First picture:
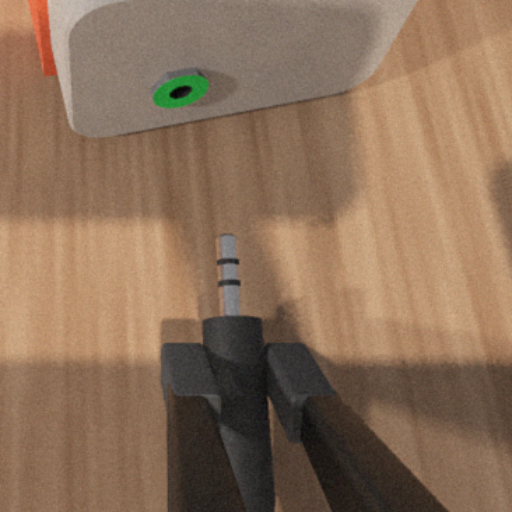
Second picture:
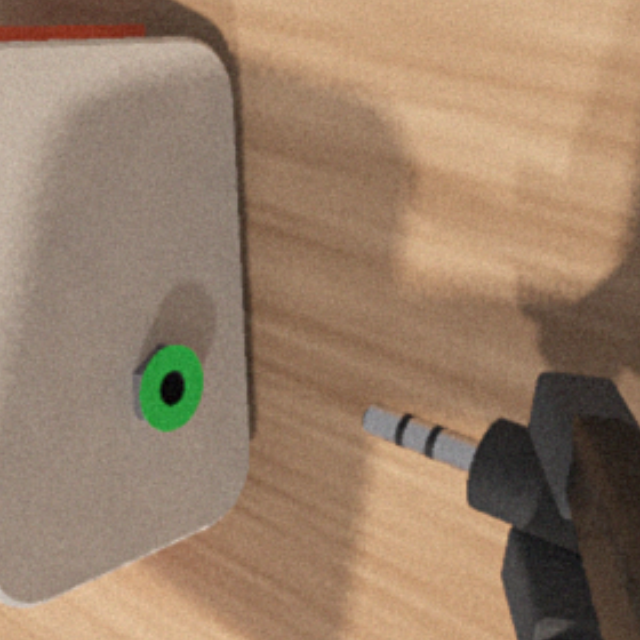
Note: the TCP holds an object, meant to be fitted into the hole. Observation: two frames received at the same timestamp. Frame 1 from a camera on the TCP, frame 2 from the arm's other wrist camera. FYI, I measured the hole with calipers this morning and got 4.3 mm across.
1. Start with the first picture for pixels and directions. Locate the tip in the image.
[226, 235]
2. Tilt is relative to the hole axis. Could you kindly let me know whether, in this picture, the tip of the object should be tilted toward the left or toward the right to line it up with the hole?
The tip should be tilted toward the left.
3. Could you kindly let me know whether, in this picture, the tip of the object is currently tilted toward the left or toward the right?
The tip is tilted toward the right.
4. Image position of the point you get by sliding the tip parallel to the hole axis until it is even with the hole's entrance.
[183, 97]
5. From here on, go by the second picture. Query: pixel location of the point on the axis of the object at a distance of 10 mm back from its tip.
[452, 449]
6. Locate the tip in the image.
[368, 415]
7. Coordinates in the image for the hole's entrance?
[172, 388]
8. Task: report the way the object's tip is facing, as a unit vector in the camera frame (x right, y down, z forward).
[-0.82, -0.24, 0.51]
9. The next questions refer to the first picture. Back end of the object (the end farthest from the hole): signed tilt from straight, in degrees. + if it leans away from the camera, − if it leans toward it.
3°
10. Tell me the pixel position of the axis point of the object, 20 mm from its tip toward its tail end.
[234, 358]
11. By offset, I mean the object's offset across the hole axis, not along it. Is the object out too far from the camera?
Yes
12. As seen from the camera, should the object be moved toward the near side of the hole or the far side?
near
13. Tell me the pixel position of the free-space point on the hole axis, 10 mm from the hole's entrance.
[195, 140]
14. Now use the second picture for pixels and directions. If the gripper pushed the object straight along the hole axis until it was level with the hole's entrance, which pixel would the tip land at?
[184, 377]
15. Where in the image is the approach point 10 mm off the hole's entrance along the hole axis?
[234, 401]
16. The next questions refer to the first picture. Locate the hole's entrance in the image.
[180, 92]
